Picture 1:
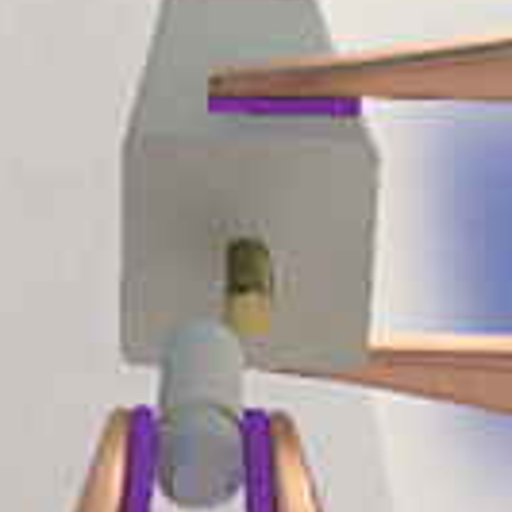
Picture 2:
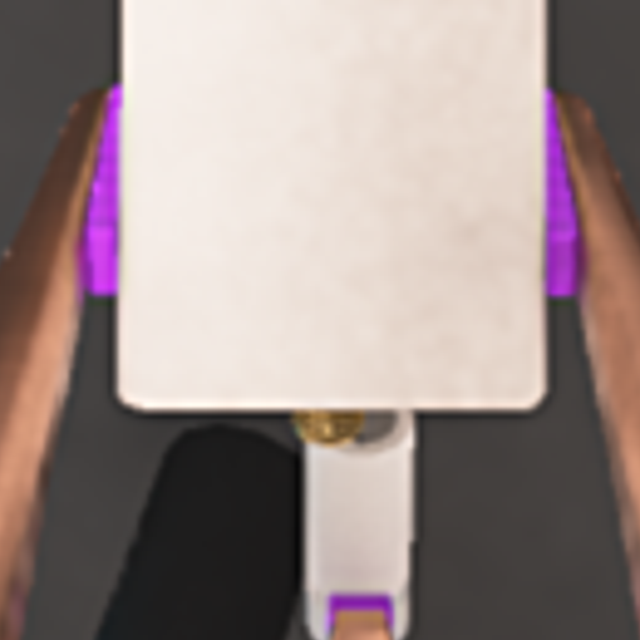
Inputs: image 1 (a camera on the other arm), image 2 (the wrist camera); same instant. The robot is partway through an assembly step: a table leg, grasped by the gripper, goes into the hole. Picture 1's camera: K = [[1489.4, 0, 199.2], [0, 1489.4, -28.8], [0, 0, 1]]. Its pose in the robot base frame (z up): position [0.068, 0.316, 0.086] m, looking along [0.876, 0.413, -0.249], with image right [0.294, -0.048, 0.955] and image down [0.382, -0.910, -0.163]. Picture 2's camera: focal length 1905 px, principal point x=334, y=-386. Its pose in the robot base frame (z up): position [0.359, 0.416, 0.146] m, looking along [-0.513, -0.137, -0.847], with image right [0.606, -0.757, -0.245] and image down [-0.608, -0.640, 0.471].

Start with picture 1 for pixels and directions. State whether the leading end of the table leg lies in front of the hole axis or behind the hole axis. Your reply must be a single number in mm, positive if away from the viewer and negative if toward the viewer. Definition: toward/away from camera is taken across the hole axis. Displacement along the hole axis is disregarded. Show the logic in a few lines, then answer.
Picture 1: tip at x=250, y=316, hole at x=201, y=355
Picture 2: tip at x=328, y=423, hole at x=360, y=417
Let g be the gap along the axis, d the offset away from picture 1's camera, and s the offset to the right in picture 1
s ≈ 5.7 mm
In picture 1 it looks 4.5 mm out along the axis: 0.5 g - 0.86 d + 0.03 s = 4.5
In picture 2 it looks -0.5 mm out along the axis: 0.76 g - 0.01 d - 0.66 s = -0.5
Solving: g = 4.3 mm, d = -2.6 mm
Final answer: -2.6
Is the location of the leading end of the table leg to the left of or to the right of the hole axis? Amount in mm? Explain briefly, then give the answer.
Tip at x=250, y=316, hole at x=201, y=355
Gap along the axis ≈ 4.2 mm
Pushed straight in, it lands at x=251, y=334
Its miss has a component of 50.2 px to the right
Scale that way ≈ 8.83 px/mm
Offset = 50.2 / 8.83 = 5.7 mm
Final answer: right, 5.7 mm
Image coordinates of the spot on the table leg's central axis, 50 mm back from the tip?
x=242, y=149
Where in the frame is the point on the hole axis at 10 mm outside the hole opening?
x=202, y=312
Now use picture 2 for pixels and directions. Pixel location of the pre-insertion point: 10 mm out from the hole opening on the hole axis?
x=362, y=322
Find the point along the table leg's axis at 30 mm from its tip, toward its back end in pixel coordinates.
x=331, y=113
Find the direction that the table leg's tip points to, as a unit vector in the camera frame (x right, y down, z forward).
[-0.01, 0.95, 0.31]
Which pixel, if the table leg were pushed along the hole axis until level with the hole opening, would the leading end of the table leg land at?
x=328, y=464
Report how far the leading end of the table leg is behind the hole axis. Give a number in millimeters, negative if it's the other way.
-5.6
